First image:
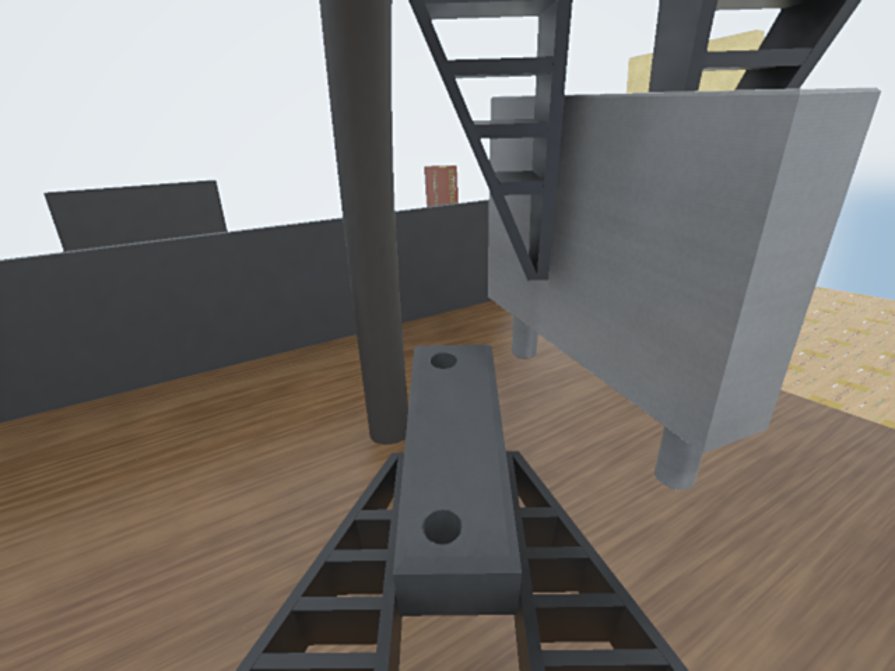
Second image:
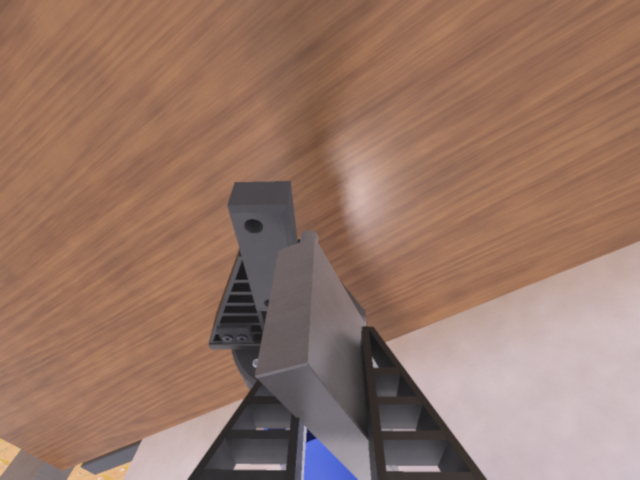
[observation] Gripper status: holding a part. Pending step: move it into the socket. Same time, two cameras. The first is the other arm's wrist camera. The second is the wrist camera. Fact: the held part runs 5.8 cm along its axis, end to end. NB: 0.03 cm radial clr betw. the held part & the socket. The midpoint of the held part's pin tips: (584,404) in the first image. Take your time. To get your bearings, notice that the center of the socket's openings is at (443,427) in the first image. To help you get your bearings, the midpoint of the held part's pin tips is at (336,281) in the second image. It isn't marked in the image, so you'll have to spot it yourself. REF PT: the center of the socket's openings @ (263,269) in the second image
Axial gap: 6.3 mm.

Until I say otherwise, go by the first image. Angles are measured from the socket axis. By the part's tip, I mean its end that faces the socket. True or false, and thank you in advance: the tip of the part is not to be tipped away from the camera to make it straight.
False
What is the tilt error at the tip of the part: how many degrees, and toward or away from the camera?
8° toward the camera
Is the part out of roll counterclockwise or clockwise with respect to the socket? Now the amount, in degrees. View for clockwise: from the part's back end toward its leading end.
23° counterclockwise
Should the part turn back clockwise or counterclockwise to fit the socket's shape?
clockwise
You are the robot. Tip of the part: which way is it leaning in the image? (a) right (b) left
a
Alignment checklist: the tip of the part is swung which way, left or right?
right
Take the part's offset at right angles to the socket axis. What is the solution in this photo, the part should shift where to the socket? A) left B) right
A
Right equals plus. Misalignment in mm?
29.2 mm
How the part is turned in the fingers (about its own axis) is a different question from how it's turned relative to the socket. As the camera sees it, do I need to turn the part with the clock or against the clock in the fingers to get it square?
with
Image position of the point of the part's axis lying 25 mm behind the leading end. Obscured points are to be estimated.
(597,292)
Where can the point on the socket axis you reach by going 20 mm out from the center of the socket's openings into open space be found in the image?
(440,353)
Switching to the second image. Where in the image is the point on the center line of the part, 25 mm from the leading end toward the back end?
(337,332)
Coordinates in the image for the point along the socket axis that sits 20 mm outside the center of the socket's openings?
(256,311)
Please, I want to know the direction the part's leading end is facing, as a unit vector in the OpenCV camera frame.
[0.02, -0.59, 0.80]
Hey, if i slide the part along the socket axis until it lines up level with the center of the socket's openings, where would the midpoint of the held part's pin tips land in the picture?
(335,269)
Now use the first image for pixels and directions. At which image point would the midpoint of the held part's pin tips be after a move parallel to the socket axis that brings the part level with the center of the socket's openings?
(580,425)
